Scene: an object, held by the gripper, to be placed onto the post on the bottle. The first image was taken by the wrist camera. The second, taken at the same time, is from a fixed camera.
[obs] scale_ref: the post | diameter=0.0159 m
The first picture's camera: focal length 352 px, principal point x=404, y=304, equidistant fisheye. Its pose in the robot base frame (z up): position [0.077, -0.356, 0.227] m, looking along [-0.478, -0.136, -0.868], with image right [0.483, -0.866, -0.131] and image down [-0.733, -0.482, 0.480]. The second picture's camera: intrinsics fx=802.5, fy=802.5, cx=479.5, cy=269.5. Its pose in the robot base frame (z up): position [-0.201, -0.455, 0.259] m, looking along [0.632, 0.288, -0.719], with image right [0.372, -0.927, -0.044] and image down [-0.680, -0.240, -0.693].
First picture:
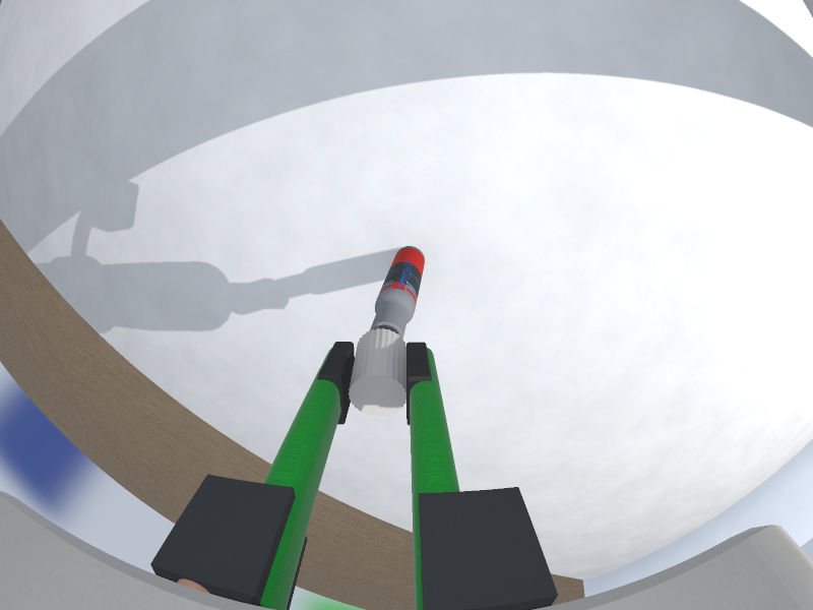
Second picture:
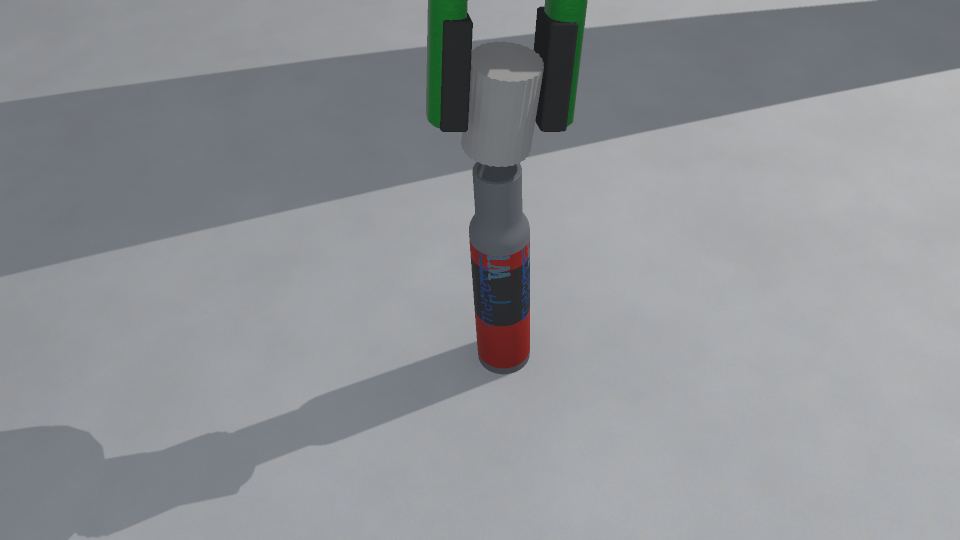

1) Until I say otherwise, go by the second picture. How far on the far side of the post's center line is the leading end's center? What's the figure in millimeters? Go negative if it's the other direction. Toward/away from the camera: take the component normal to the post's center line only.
0
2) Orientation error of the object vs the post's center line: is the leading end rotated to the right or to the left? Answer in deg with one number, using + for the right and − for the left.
-7
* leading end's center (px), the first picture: x=381, y=349
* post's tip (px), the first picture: x=385, y=336
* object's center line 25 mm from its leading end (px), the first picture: x=378, y=387
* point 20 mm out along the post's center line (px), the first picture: x=377, y=363
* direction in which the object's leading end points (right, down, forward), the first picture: [0.00, -0.49, 0.87]
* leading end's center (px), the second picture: x=496, y=145
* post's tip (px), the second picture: x=497, y=169
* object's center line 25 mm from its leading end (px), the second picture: x=504, y=75
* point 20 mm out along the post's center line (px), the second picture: x=495, y=117
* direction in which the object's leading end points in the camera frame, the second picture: [-0.09, 0.70, 0.71]
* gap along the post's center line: 10 mm
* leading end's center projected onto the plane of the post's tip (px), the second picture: x=496, y=169
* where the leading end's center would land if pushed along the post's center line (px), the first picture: x=385, y=337
